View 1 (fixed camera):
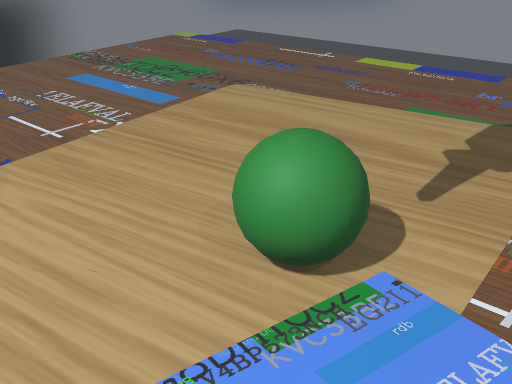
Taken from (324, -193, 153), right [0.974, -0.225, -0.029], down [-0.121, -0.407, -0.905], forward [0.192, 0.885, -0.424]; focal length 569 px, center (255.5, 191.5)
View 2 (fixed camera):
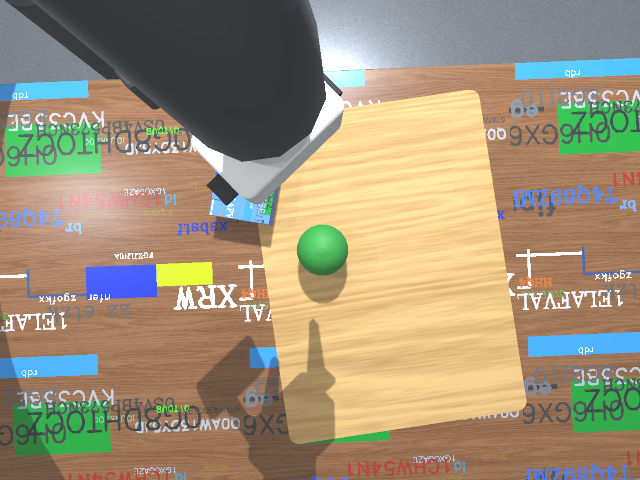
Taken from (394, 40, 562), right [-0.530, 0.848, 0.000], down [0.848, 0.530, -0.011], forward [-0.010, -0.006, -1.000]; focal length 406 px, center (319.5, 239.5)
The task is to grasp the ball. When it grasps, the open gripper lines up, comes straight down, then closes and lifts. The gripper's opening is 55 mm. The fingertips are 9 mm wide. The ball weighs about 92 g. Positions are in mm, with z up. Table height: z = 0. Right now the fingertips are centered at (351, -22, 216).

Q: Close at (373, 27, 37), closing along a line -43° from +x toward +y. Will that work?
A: No
